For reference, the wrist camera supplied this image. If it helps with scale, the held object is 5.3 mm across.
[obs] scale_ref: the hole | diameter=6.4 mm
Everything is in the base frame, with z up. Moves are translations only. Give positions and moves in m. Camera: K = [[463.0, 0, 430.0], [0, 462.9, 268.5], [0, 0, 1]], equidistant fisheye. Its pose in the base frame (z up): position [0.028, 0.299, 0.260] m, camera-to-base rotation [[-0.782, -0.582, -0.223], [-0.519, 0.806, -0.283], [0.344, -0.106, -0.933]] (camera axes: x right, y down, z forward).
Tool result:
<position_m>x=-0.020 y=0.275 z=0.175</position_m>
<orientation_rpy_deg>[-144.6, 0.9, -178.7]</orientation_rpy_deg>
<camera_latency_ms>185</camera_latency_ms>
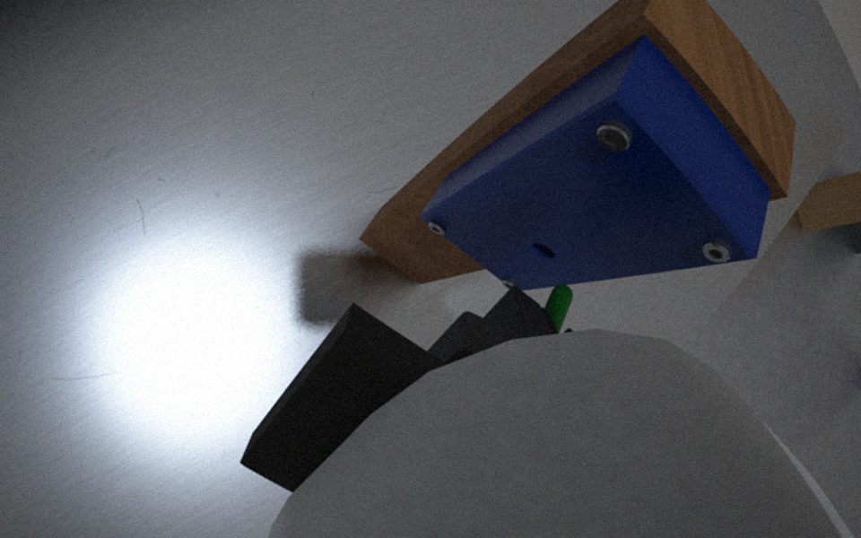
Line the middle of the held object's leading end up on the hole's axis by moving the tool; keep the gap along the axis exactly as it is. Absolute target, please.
x=-0.015 y=0.275 z=0.166
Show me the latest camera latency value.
185 ms
